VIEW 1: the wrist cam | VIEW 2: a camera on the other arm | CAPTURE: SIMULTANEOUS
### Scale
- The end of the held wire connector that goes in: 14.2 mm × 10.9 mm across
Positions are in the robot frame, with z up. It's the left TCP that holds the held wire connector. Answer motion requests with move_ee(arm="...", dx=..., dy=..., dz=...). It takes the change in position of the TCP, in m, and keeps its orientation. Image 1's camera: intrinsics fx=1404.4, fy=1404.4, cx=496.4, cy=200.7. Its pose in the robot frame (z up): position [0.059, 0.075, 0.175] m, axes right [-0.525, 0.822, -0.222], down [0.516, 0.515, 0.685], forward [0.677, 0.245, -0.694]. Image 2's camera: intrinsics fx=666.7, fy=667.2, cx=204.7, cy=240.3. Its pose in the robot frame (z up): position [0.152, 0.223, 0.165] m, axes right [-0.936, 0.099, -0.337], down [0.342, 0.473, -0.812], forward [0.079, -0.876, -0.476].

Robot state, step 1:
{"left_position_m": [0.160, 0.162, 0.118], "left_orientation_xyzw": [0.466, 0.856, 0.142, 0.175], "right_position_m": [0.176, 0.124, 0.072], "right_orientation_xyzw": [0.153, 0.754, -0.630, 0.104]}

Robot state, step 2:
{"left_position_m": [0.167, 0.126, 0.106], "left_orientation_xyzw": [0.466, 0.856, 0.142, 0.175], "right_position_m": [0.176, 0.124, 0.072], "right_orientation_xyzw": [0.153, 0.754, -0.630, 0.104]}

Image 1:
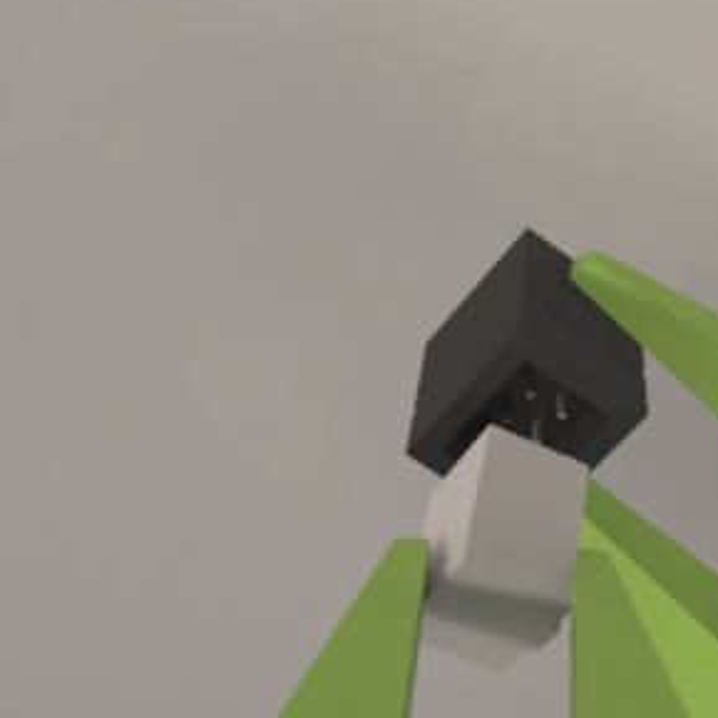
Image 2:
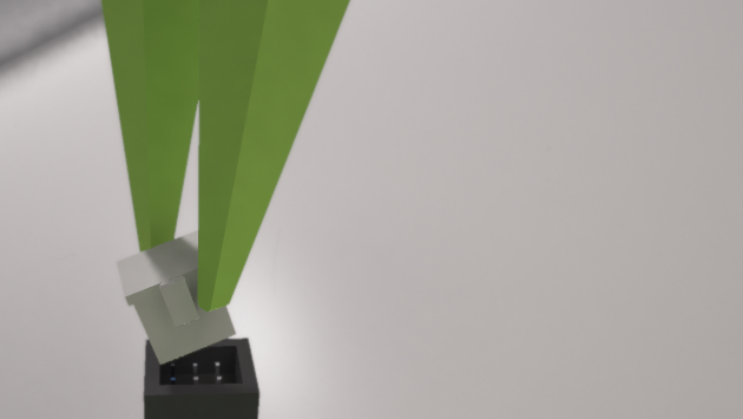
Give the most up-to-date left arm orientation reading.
[0.466, 0.856, 0.142, 0.175]

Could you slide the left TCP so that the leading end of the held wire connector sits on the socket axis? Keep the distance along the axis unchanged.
move_ee(arm="left", dx=-0.001, dy=0.001, dz=0.000)

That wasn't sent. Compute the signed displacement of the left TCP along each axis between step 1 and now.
[0.007, -0.036, -0.012]

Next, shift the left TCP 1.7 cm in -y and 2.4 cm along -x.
move_ee(arm="left", dx=-0.024, dy=-0.017, dz=0.000)
